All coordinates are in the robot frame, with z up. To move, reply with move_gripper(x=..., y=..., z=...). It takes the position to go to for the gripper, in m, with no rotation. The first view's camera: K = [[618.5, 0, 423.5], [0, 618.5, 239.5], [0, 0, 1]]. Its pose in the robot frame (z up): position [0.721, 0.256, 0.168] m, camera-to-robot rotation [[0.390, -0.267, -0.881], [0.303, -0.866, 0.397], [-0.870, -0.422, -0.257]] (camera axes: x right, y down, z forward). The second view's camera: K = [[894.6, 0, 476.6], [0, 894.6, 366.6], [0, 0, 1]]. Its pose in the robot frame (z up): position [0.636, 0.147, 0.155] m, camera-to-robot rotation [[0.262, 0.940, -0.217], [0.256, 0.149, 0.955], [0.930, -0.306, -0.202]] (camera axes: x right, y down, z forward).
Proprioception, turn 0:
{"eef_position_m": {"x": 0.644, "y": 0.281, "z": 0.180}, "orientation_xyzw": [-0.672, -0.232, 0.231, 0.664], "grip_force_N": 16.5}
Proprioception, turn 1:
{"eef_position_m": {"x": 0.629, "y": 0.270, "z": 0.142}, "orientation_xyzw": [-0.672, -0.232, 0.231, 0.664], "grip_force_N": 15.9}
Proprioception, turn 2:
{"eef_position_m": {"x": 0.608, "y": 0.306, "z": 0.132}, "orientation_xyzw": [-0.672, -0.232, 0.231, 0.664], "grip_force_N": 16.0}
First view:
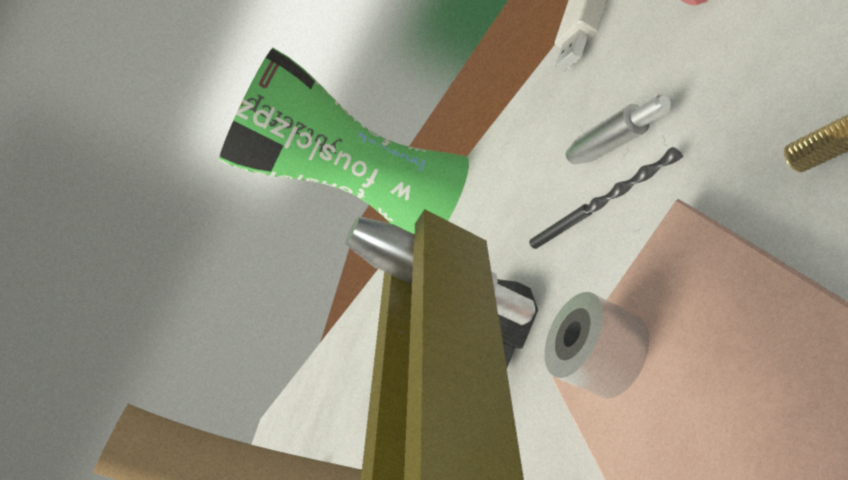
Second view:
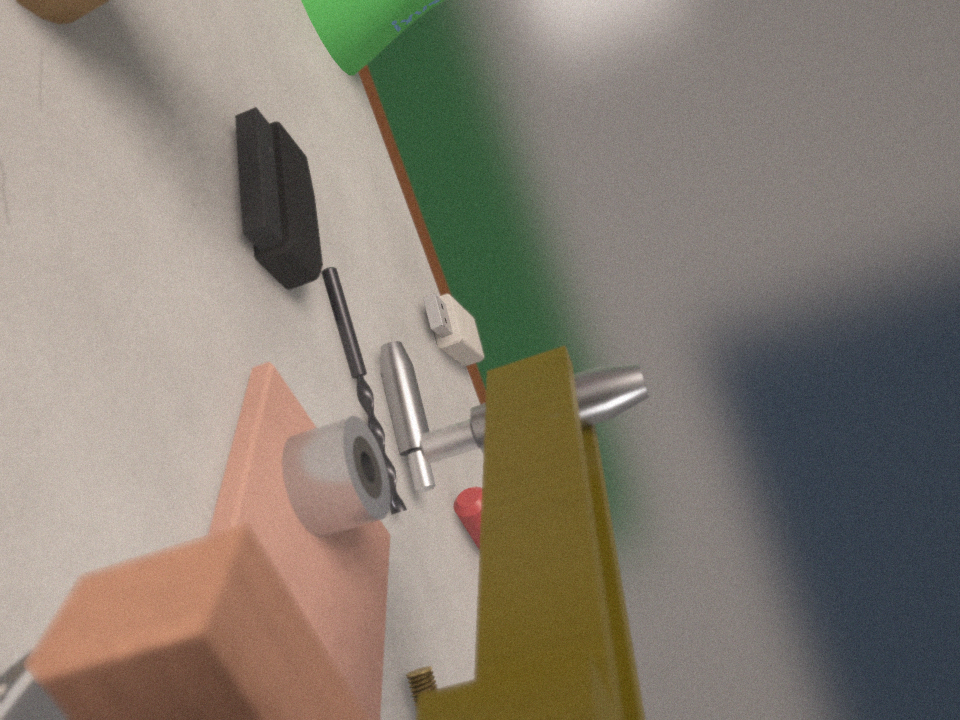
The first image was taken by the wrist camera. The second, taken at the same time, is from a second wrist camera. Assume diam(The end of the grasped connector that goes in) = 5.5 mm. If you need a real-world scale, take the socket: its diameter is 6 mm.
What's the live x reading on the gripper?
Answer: 0.608 m

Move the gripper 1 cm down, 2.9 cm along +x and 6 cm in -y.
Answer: move_gripper(x=0.637, y=0.246, z=0.122)

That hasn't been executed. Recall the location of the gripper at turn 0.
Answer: {"x": 0.644, "y": 0.281, "z": 0.180}
